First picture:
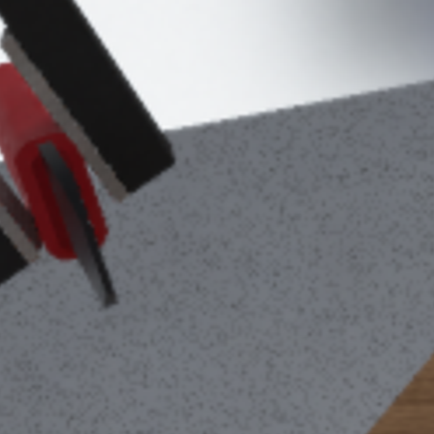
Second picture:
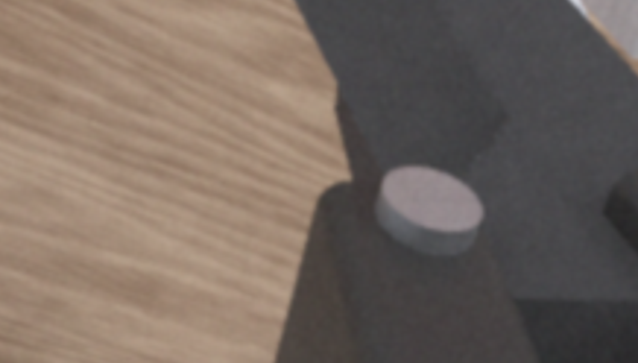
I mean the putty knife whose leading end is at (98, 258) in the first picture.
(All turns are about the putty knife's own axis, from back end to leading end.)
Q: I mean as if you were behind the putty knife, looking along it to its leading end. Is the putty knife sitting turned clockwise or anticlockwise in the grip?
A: anticlockwise
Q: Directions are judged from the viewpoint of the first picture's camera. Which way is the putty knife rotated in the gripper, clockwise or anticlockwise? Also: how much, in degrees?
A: clockwise, 18°
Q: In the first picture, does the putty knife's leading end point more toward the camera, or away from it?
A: toward
